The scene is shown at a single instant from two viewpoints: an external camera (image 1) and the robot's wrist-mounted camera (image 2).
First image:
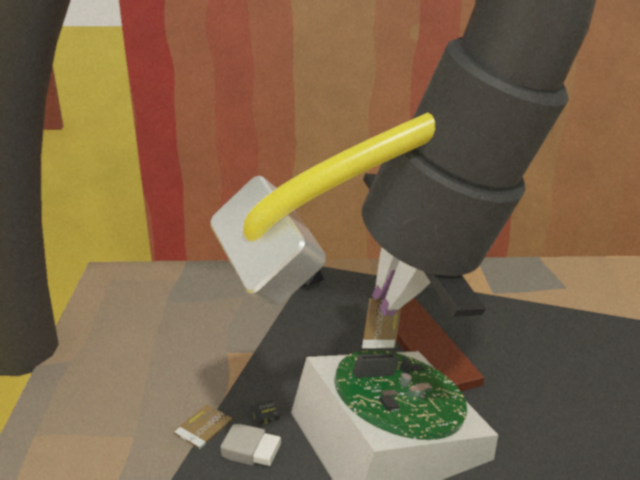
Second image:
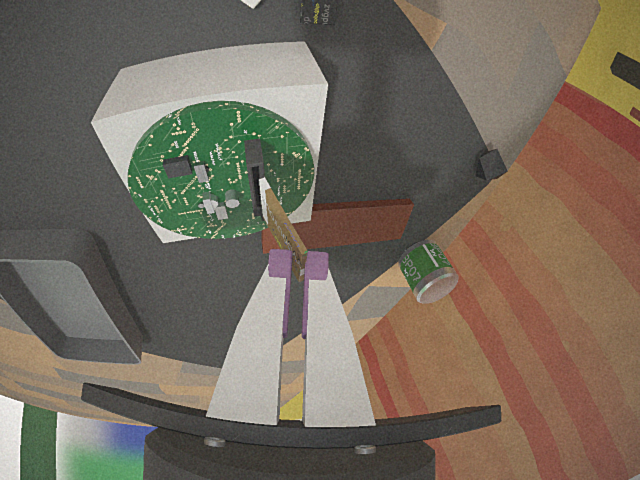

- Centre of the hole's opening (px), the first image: [378, 356]
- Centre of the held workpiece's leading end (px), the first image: [378, 347]
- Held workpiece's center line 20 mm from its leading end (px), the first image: [383, 317]
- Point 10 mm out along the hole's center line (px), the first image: [383, 343]
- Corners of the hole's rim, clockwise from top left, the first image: [361, 355], [393, 354], [395, 356], [363, 358]
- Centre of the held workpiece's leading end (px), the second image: [263, 198]
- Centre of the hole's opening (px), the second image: [257, 189]
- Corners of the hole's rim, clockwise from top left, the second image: [251, 168], [259, 167], [263, 207], [257, 208]
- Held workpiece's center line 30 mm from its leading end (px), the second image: [300, 264]
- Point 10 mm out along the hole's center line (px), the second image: [260, 209]
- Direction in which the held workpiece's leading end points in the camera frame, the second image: [-0.49, -0.77, 0.40]
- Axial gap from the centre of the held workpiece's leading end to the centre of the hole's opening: 6 mm
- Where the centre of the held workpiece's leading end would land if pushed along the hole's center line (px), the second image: [261, 187]
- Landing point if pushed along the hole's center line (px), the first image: [376, 354]
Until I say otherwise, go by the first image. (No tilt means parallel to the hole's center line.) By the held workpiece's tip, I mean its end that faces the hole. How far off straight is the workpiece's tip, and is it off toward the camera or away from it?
14°, toward the camera
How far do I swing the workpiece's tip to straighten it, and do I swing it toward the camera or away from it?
14°, away from the camera
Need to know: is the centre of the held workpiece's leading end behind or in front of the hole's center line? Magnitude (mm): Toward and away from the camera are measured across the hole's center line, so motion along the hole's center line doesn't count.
Behind, 1 mm
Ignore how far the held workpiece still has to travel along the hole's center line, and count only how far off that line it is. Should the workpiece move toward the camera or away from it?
toward
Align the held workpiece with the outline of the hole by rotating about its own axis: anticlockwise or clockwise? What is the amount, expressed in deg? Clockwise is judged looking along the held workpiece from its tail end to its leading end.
0°
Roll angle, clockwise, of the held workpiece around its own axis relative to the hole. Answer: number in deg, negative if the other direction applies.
0
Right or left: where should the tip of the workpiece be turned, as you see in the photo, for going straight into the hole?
left
